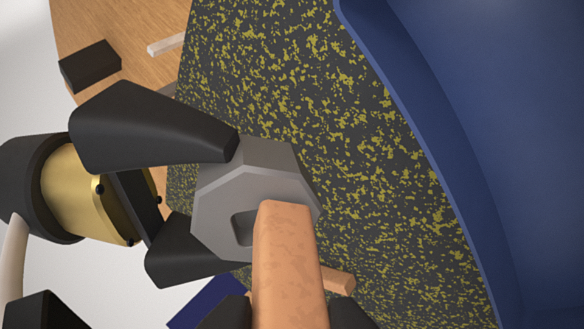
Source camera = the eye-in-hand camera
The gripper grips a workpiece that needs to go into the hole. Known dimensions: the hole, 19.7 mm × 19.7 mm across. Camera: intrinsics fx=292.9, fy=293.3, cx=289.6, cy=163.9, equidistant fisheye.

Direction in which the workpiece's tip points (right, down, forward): [-0.07, -0.56, 0.83]
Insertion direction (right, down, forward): [-0.17, -0.54, 0.82]
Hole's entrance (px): (259, 228)
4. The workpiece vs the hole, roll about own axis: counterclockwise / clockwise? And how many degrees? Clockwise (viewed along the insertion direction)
20.0° clockwise
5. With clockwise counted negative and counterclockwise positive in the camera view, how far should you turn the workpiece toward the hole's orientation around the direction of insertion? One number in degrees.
+20.0°
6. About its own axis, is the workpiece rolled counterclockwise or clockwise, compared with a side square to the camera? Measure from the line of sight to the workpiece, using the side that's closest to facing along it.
Clockwise
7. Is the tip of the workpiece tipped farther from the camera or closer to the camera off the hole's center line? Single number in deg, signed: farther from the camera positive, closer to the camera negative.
0.0
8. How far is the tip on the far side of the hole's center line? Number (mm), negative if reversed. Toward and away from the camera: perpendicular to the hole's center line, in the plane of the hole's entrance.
-4
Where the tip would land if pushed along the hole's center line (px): (280, 217)
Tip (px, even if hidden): (281, 220)
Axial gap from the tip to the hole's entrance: 2 mm
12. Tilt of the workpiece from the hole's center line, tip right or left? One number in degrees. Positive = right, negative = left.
6.0
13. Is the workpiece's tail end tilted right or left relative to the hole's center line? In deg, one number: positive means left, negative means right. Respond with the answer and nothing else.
6.0
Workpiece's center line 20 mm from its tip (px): (283, 262)
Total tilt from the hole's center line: 6.0°
